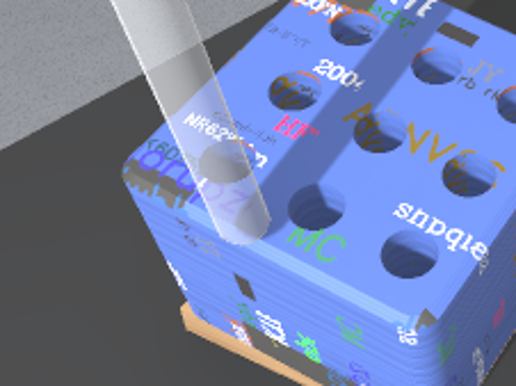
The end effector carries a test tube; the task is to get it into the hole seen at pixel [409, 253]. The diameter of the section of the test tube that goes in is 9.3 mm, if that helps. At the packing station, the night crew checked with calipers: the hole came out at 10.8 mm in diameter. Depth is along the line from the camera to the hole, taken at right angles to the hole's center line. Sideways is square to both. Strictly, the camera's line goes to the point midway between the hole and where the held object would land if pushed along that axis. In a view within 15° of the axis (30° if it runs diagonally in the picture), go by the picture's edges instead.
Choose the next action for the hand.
Tilt the test tube's rear end 5 degrees toward the camera, pivoting on its tip. Shift the test tube 27.0 mm right and 13.4 mm toward the camera. Then slide it straight in.
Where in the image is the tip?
[245, 226]
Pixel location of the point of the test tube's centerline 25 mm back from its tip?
[207, 137]
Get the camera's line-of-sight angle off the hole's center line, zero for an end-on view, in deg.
31 degrees
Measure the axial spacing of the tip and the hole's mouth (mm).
2.6 mm
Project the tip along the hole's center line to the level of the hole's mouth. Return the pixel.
[248, 233]
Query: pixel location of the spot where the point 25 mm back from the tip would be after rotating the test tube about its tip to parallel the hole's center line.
[214, 145]
